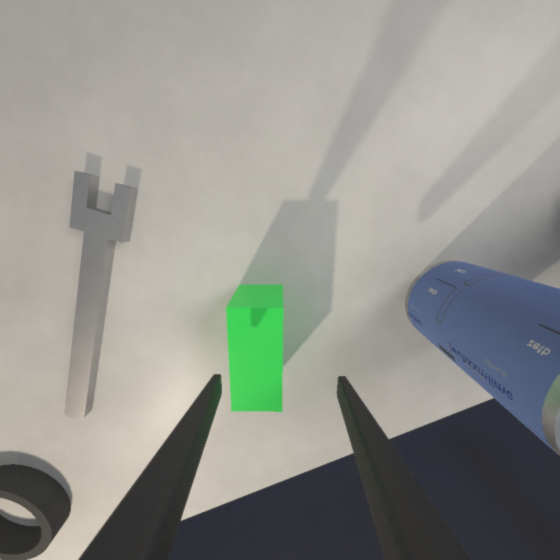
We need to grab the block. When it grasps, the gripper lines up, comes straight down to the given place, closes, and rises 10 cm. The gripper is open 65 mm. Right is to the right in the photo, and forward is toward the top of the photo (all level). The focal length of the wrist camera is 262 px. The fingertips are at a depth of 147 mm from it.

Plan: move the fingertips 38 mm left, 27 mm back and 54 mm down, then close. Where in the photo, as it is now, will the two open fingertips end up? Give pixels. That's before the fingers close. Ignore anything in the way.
(190, 369) and (273, 370)

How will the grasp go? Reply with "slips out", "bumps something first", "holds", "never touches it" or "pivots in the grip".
bumps something first

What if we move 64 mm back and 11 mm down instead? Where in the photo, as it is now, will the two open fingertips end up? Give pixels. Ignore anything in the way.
(230, 456) and (328, 458)

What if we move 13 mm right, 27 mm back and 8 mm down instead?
(247, 412) and (352, 414)

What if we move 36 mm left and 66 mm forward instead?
(142, 268) and (272, 270)

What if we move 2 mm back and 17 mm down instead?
(227, 368) and (331, 369)
